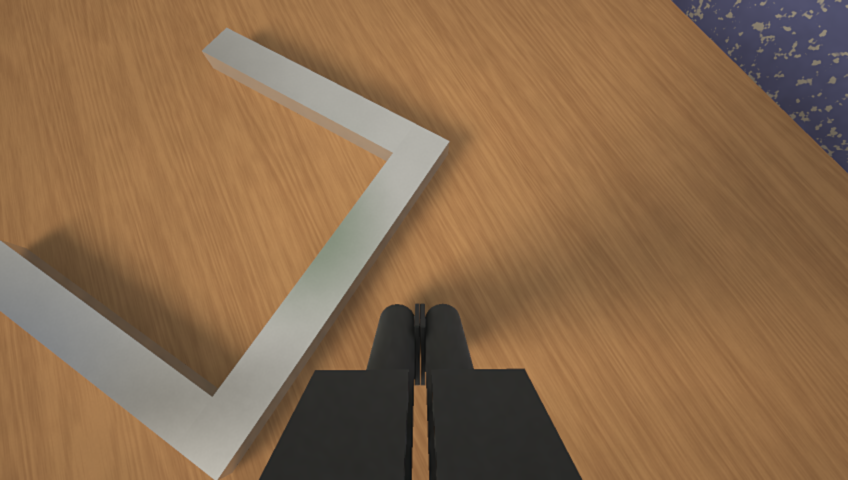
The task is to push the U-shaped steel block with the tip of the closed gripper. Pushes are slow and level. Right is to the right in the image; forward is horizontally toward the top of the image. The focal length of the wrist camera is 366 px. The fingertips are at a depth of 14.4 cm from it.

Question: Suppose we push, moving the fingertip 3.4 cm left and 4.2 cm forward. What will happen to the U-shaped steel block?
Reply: It slides, and turns counterclockwise by about 10° (seen from above).
